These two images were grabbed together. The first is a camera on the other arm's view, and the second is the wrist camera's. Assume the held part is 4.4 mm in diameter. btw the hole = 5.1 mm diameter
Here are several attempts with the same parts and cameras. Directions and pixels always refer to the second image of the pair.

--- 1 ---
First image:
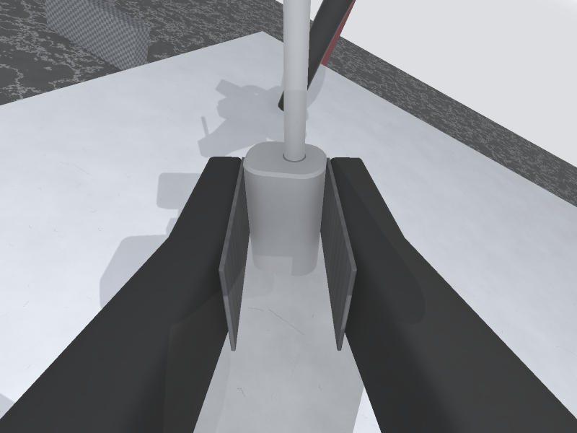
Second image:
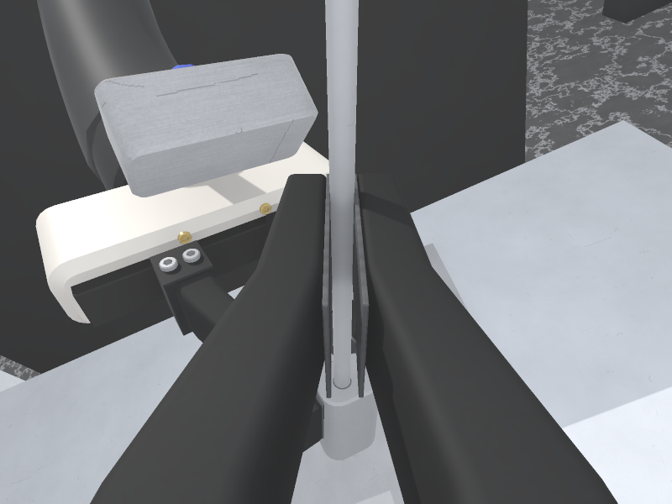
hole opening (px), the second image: (342, 381)
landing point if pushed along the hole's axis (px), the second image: (342, 381)

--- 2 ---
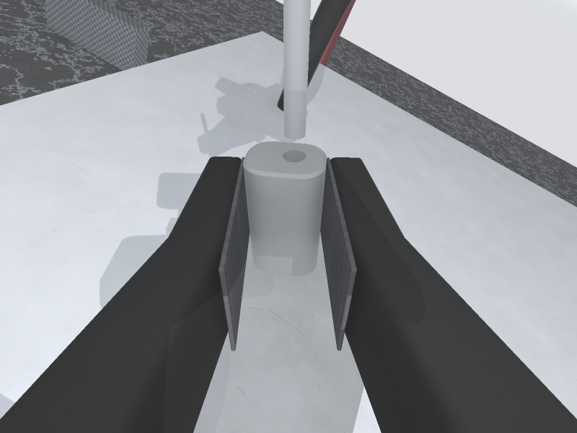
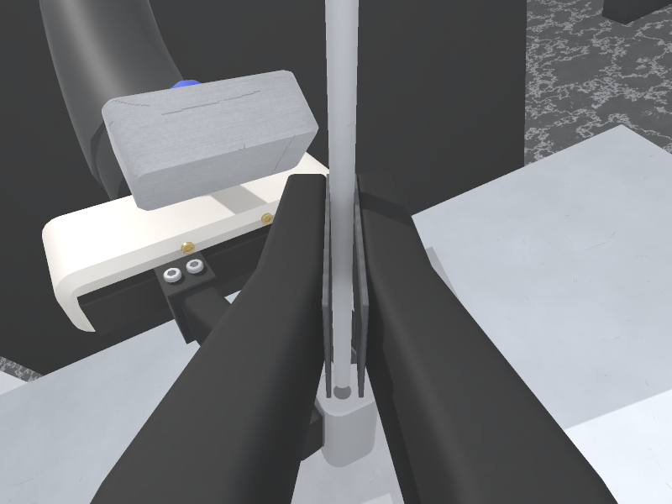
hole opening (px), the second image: (342, 391)
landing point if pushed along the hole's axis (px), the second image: (342, 391)

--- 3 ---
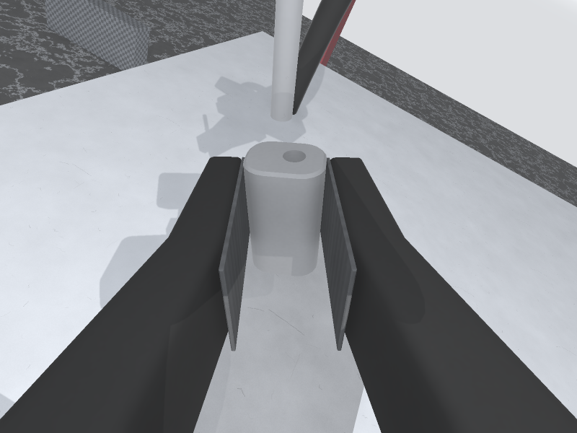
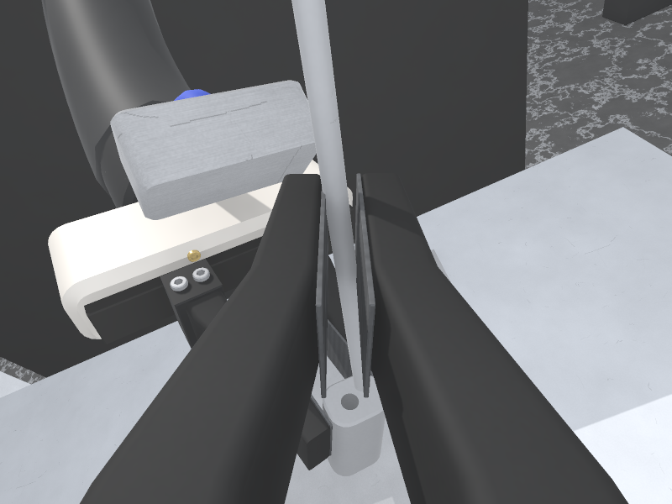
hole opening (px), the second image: (349, 401)
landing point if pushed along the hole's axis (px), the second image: (361, 401)
